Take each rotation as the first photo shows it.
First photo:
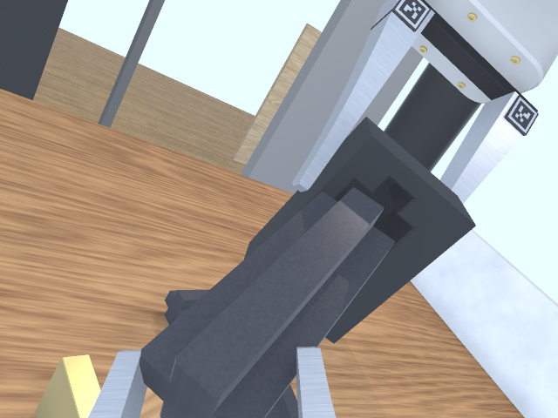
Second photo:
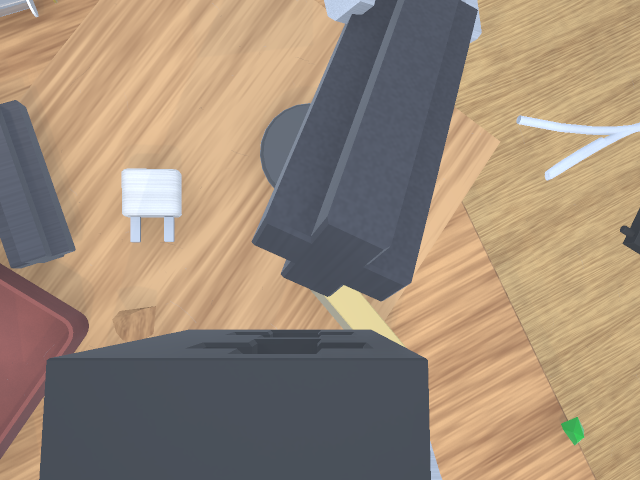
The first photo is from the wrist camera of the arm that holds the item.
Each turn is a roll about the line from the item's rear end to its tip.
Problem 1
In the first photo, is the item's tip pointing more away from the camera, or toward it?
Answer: away
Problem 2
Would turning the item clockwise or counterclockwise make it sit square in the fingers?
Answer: counterclockwise
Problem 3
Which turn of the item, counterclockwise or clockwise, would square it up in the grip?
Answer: counterclockwise
